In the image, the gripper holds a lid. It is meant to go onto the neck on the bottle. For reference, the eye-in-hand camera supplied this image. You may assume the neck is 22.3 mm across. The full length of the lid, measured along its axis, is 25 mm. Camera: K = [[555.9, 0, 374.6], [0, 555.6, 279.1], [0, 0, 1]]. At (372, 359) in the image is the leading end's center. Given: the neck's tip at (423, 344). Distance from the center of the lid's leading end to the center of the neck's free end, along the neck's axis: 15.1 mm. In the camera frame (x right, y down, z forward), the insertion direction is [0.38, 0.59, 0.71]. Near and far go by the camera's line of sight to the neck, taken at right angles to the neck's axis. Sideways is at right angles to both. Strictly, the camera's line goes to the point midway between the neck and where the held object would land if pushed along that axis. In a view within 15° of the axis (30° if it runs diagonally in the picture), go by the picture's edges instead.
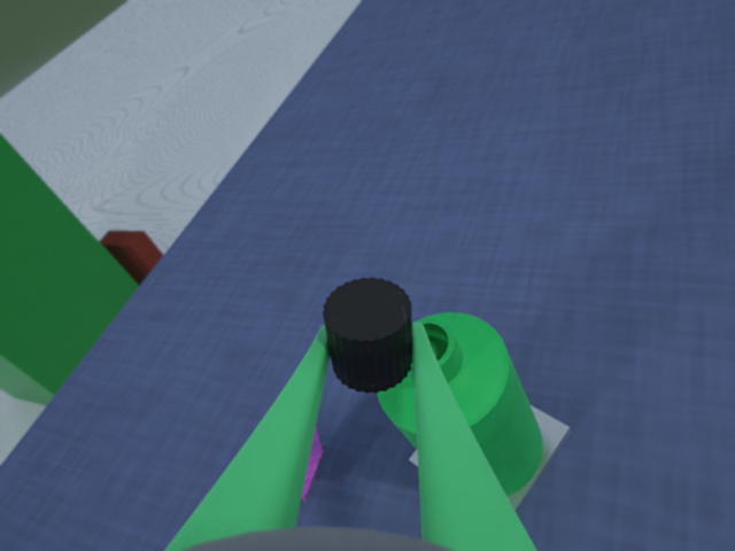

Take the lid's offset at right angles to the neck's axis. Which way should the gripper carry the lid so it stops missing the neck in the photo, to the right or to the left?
It should carry it to the right.

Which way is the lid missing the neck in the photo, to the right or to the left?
It's missing it to the left.

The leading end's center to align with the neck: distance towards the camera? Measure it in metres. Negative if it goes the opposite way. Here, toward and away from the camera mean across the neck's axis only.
-0.004

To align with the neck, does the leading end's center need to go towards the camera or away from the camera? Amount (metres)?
away, 0.004 m

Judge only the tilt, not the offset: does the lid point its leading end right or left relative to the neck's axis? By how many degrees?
left, 20 deg

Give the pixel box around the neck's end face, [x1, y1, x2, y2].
[396, 319, 452, 371]

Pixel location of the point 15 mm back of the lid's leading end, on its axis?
(369, 329)

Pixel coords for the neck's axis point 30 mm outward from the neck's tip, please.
(394, 297)

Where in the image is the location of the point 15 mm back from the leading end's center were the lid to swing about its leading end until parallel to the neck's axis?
(354, 336)

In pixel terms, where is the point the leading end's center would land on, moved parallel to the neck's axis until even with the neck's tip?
(388, 380)

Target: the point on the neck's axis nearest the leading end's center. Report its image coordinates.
(409, 322)
